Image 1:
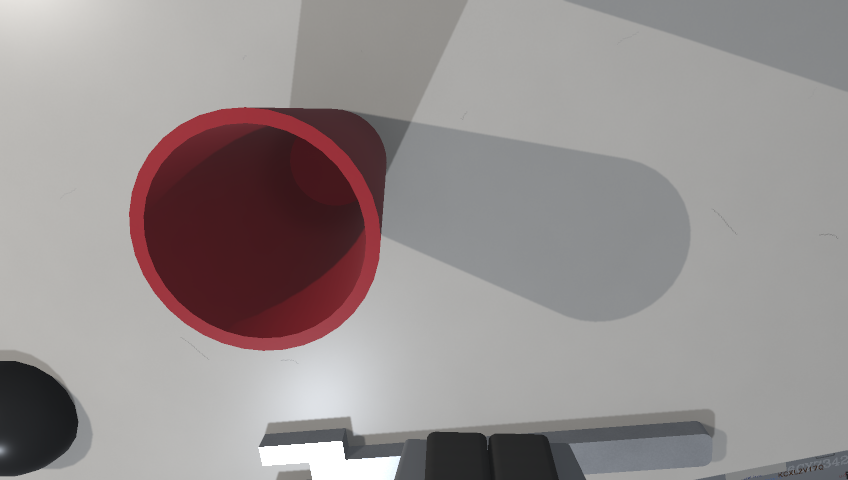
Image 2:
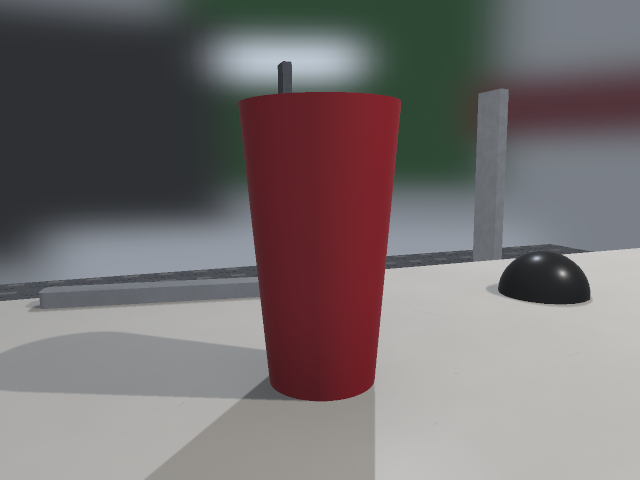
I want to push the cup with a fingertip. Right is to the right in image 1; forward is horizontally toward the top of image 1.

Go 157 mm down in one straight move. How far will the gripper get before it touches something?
About 96 mm
